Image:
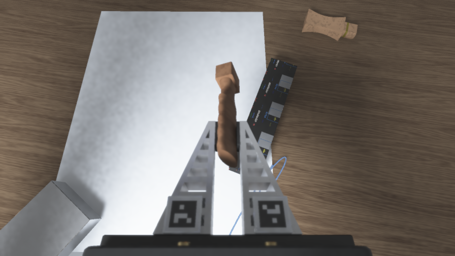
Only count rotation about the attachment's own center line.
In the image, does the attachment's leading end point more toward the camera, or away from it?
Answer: away

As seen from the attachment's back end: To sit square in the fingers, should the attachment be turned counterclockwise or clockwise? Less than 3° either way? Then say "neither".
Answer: clockwise

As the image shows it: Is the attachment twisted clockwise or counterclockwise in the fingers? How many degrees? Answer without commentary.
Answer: counterclockwise, 19°

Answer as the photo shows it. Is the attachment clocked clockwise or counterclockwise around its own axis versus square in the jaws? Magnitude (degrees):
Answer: counterclockwise, 19°

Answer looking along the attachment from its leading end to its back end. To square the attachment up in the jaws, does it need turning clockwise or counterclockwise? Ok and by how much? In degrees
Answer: counterclockwise, 19°
